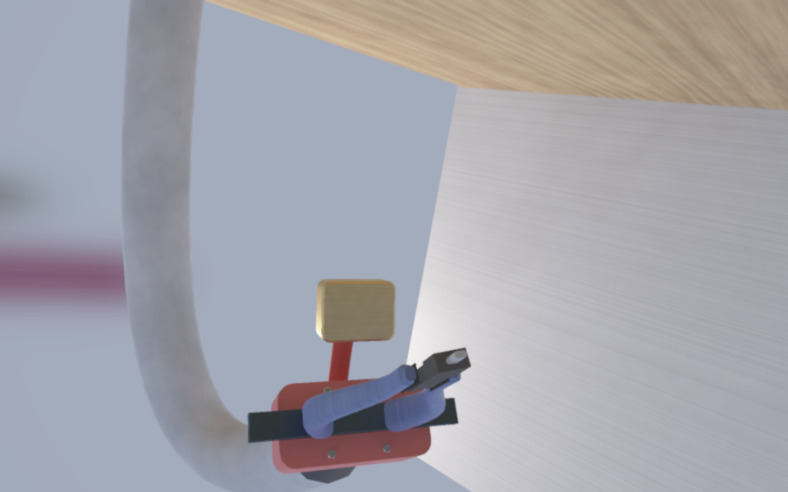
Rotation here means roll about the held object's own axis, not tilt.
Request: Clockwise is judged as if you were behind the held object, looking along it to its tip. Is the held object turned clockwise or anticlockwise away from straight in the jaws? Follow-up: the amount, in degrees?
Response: clockwise, 7°
